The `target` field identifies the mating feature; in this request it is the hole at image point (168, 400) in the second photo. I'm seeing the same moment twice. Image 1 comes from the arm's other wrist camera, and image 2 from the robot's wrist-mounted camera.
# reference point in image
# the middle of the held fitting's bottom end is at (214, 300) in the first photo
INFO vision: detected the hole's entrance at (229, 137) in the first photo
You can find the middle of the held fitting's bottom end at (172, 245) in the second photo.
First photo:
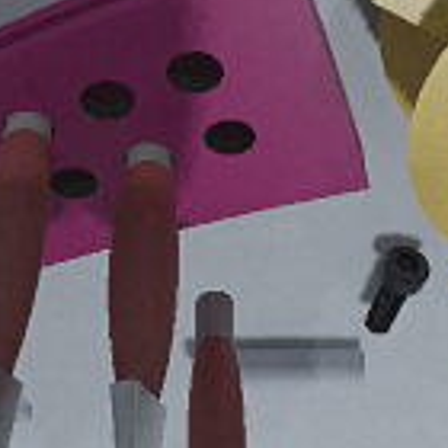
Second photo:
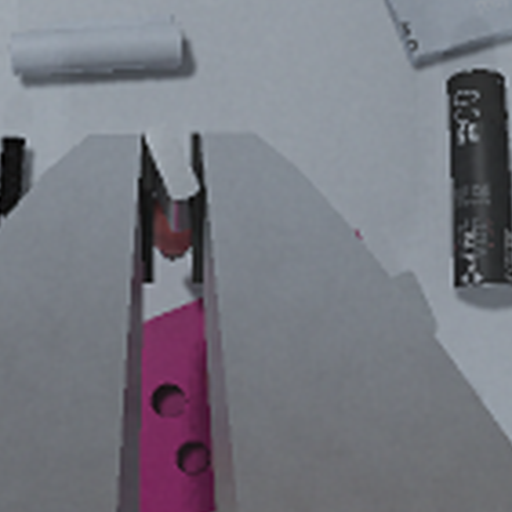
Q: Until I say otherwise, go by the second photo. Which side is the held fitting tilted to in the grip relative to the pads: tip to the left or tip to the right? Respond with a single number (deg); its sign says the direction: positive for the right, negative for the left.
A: 0
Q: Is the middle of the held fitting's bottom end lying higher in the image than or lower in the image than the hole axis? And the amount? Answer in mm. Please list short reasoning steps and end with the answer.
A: Tip at (172, 245), hole at (168, 400)
Gap along the axis ≈ 7.6 mm
Pushed straight in, it lands at (173, 250)
Its miss has a component of 150.8 px toward the top of the picture
Scale that way ≈ 4.68 px/mm
Offset = 150.8 / 4.68 = 32.2 mm
Answer: 32.2 mm higher
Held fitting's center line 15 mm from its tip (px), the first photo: (215, 376)
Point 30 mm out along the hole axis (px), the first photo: (236, 311)
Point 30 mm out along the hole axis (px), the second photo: (167, 407)
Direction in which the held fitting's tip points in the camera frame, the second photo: [-0.01, 0.29, 0.96]
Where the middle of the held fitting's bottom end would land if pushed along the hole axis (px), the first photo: (213, 265)
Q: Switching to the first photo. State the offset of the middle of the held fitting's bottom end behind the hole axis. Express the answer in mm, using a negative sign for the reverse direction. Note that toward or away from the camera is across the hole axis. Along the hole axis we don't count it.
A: +32.1
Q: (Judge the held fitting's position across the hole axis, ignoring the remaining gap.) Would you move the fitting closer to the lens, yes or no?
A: Yes
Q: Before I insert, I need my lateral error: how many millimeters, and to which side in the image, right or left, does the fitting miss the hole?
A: 3.1 mm, left
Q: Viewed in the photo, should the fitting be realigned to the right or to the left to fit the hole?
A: Right
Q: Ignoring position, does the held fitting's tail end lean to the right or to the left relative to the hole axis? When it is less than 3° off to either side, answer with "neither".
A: neither
